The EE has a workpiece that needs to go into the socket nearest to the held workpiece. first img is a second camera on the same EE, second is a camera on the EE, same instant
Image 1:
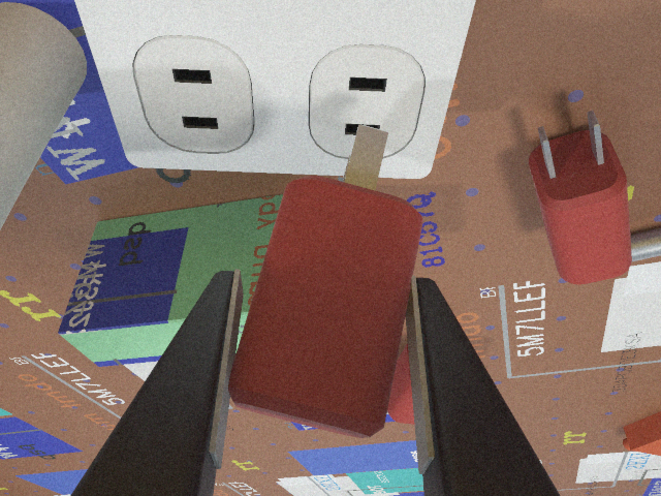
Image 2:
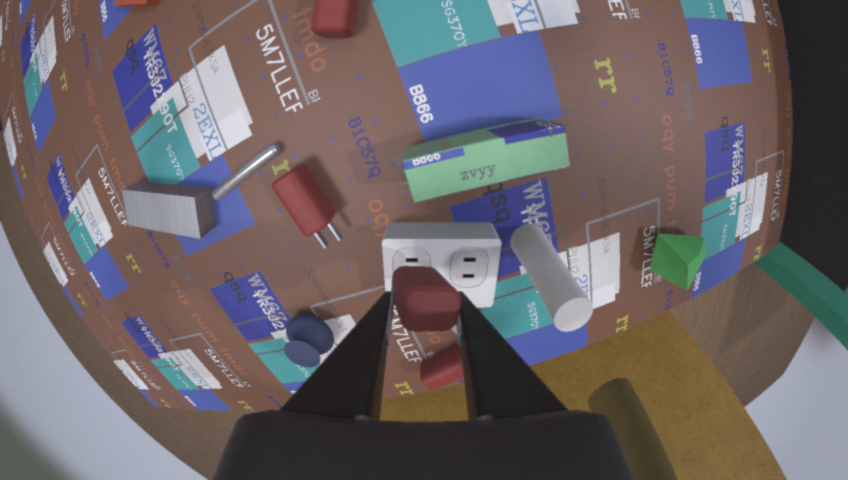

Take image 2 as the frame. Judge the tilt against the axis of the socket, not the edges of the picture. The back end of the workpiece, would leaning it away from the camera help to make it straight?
Yes
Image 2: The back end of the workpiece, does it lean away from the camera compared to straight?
No
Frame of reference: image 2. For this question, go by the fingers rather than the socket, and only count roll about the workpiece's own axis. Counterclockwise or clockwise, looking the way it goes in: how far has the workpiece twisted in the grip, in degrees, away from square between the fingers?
clockwise, 4.7 degrees
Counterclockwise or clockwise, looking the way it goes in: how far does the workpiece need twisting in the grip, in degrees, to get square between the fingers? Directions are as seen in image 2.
counterclockwise, 4.7 degrees
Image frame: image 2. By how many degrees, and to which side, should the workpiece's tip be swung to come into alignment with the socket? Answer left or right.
10.6 degrees, right
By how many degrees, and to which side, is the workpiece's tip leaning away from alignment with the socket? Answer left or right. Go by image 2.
10.6 degrees, left
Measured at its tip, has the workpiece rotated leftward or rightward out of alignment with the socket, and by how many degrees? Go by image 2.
Leftward, 10.6°
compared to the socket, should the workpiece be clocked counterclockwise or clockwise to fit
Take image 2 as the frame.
counterclockwise
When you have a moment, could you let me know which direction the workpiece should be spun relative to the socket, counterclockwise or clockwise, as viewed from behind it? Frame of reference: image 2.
Counterclockwise
